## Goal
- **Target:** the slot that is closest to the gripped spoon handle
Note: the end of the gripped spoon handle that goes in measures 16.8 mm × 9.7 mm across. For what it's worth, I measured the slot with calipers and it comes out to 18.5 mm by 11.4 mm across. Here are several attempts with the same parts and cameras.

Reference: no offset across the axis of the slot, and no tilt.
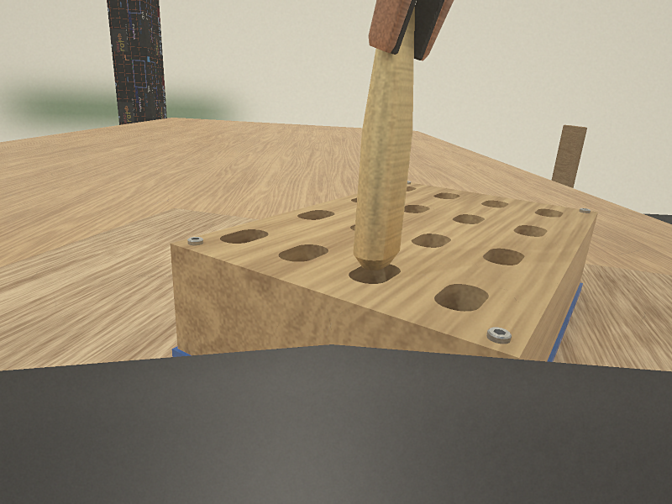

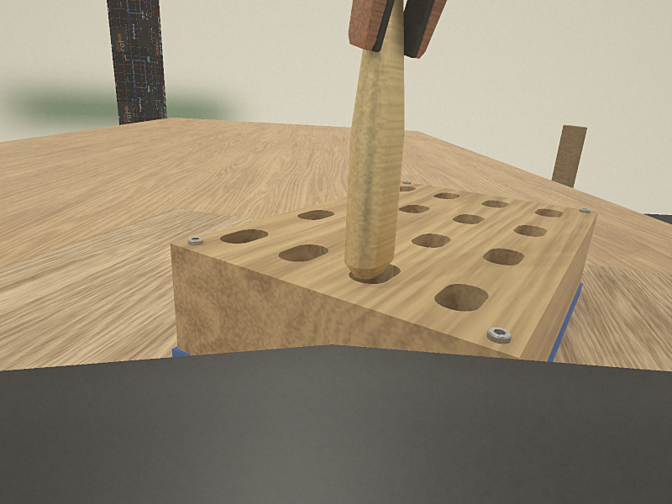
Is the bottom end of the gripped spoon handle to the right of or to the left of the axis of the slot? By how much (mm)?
left, 1.8 mm
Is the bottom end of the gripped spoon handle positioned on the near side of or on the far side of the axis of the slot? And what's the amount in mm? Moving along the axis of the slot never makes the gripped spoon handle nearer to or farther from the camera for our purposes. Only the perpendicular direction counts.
near side, 6.5 mm
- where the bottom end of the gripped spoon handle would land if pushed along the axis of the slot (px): x=368, y=280

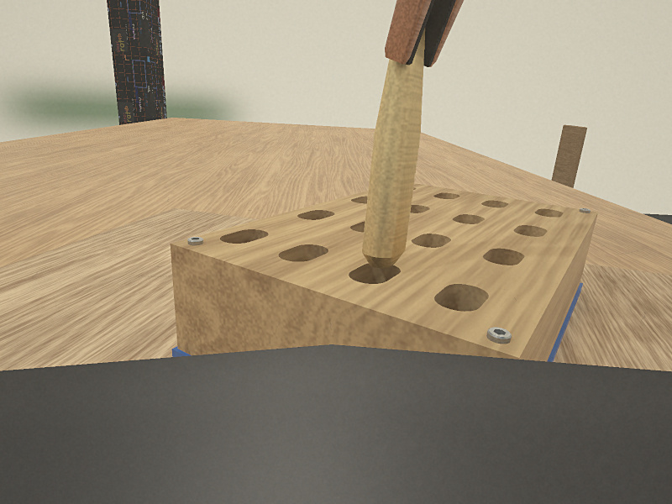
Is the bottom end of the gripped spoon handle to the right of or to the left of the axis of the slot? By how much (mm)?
right, 1.8 mm
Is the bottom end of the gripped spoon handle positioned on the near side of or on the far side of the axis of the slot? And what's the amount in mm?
far side, 4.7 mm
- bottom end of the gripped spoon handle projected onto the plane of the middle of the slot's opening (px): x=381, y=267
